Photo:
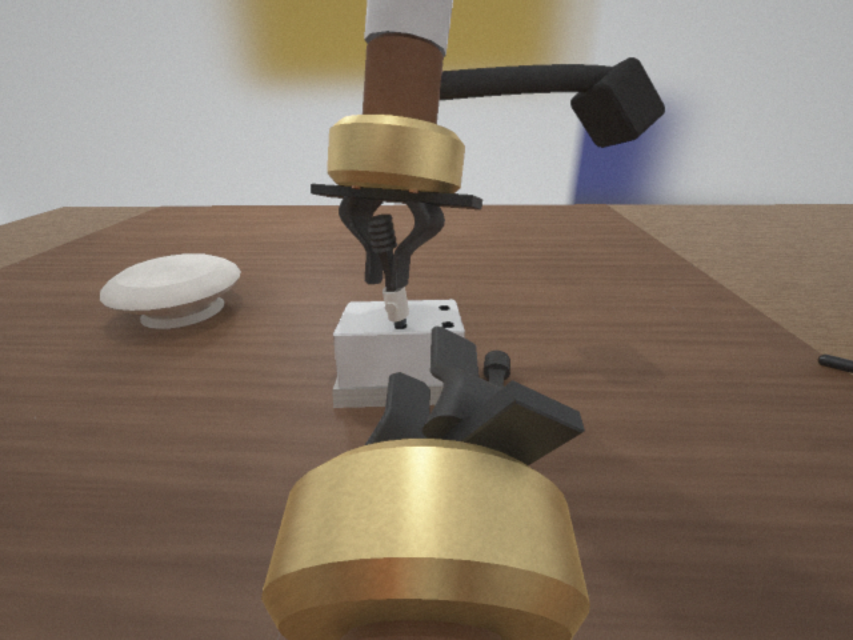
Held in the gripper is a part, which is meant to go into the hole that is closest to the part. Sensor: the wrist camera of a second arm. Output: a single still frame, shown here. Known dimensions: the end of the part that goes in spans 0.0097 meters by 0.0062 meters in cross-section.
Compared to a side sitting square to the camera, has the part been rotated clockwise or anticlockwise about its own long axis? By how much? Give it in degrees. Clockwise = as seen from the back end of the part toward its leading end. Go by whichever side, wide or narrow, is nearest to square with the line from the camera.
Unclear from this view: somewhere between 45.0 degrees clockwise and 6.0 degrees clockwise. I'd look again from closer, or from another side.

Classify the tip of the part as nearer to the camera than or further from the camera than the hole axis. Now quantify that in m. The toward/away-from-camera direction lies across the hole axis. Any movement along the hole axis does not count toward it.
Hard to tell from this view: somewhere between 0.0030 m nearer and 0.0070 m further. I'd look again from closer, or from another side.

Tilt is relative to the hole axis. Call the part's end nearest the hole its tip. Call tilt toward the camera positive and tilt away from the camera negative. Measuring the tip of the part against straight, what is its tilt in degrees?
-4.5°

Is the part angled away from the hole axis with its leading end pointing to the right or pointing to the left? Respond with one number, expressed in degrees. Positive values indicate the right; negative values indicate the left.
8.1

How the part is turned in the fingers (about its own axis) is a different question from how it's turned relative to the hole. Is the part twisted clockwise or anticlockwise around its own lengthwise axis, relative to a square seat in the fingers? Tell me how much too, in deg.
Hard to tell from this view: somewhere between 1.0 degrees anticlockwise and 40.0 degrees anticlockwise. A closer look or another angle would help.

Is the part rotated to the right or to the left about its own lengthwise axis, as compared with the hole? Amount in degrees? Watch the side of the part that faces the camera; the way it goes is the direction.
Can't tell exactly from this view: somewhere between 23.0 degrees left and 16.0 degrees right. A closer look or another angle would help.
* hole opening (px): [400, 326]
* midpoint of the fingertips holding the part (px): [386, 285]
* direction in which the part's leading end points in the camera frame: [0.15, 0.89, 0.42]
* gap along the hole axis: 0.0009 m
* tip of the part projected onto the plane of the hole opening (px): [400, 325]
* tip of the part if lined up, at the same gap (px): [400, 324]
